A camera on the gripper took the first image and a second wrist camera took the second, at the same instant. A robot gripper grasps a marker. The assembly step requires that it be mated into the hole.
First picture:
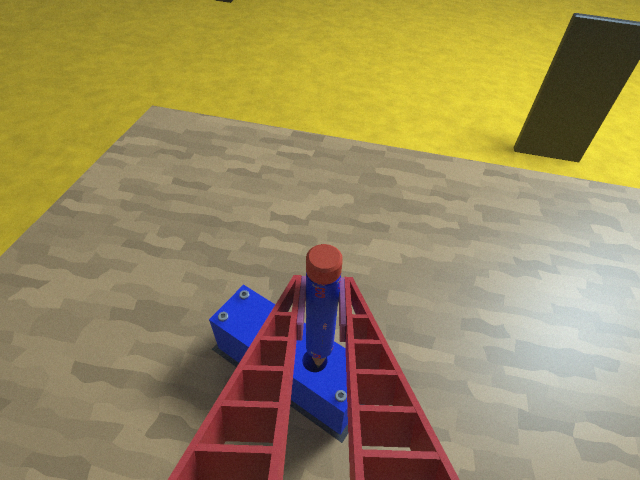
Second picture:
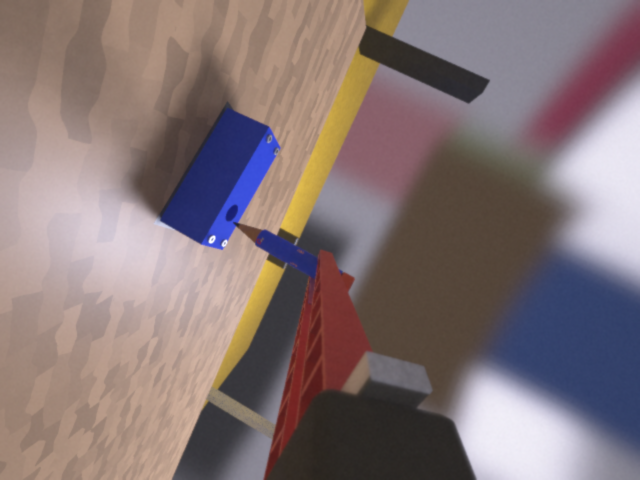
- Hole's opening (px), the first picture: (314,360)
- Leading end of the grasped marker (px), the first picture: (318,366)
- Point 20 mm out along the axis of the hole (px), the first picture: (315,341)
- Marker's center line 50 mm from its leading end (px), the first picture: (321,312)
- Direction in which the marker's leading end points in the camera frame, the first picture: [-0.03, 0.65, 0.76]
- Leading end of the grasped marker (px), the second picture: (233,222)
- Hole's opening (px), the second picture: (232,213)
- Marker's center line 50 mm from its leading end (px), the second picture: (299,258)
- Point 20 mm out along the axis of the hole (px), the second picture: (256,226)
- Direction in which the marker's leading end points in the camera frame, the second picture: [-0.87, -0.46, 0.17]
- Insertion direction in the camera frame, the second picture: [-0.87, -0.45, 0.17]
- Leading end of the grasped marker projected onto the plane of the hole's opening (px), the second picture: (225,218)
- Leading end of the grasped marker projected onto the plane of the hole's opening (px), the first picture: (318,372)
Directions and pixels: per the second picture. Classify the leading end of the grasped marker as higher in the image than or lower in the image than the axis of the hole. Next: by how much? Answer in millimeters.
Lower, 5.0 mm
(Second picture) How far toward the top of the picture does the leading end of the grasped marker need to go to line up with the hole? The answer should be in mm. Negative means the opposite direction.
5.0
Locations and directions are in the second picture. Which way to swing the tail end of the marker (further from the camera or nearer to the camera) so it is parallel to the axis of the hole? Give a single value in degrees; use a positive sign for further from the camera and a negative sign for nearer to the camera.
0
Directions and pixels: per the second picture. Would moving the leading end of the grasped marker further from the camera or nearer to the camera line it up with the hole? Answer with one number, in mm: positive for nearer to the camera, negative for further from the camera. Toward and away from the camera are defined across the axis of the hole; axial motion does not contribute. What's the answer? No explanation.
-4.2
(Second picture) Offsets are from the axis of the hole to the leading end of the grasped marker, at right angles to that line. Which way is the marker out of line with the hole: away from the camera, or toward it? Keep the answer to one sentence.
It is out of line toward the camera.
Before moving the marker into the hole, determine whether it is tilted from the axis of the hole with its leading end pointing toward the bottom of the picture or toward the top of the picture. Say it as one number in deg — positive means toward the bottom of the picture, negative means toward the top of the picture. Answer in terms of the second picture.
0
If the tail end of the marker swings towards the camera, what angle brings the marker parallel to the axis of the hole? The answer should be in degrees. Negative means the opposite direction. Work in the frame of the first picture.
0
